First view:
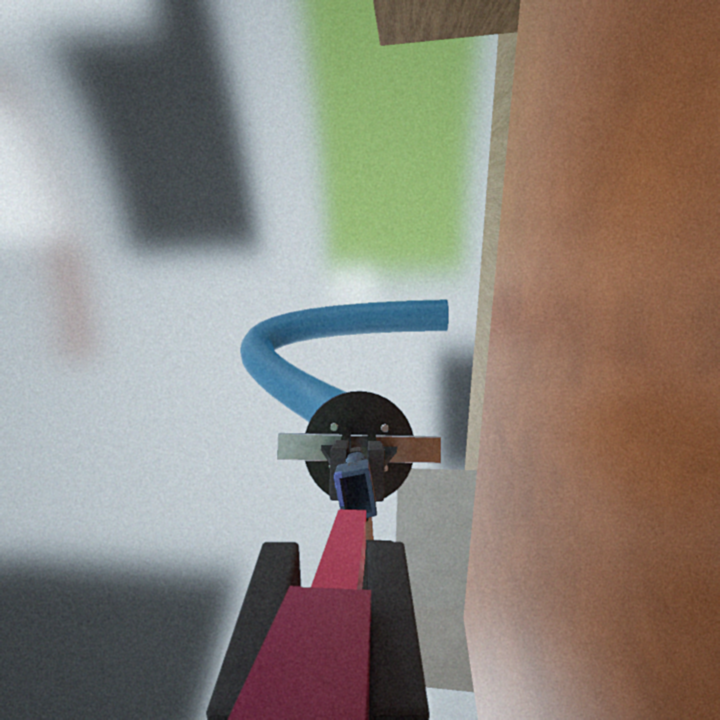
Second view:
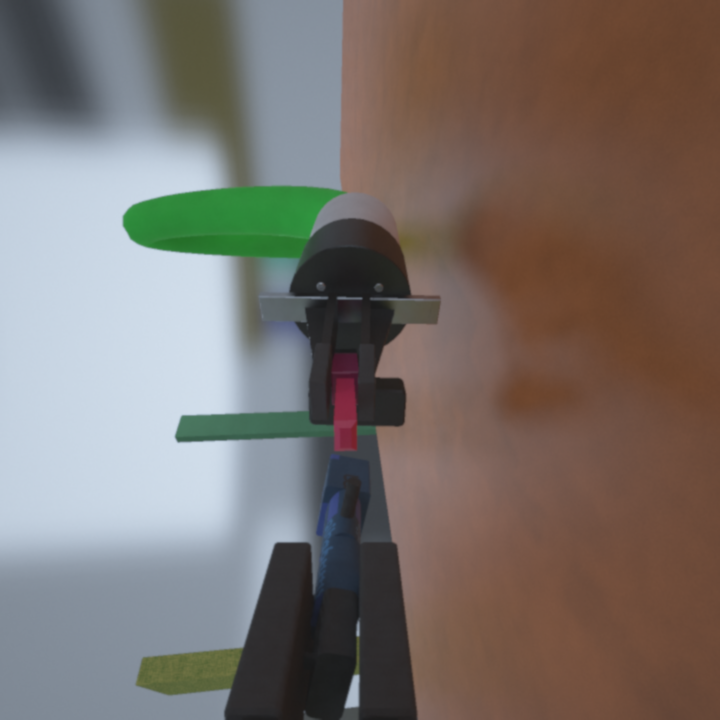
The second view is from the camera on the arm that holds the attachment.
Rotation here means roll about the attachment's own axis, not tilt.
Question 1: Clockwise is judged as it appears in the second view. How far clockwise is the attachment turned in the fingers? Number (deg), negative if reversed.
+12
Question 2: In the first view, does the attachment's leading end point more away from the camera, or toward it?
toward
